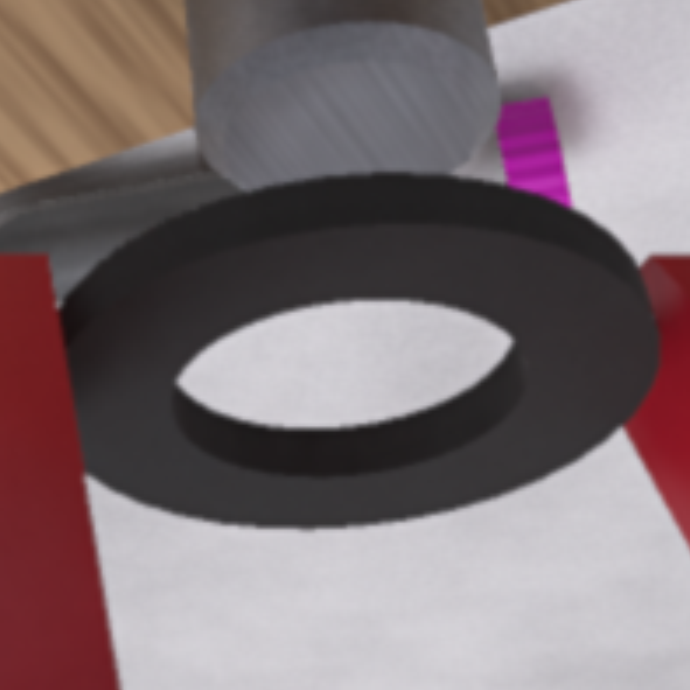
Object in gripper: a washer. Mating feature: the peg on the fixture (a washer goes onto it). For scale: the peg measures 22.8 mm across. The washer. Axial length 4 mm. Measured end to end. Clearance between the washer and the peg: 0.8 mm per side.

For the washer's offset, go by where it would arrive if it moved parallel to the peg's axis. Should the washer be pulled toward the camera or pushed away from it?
pulled

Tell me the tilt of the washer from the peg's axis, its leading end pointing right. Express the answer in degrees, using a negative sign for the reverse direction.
-1

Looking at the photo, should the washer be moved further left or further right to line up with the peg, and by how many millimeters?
Further right, 3 mm

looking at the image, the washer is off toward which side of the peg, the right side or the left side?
the left side
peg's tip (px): (349, 140)
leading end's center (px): (339, 343)
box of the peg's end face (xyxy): [223, 62, 477, 210]
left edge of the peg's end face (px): (224, 155)
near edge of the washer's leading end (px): (313, 175)
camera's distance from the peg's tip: 15.0 cm
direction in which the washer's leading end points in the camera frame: [0.00, -0.78, 0.63]
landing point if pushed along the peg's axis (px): (314, 158)
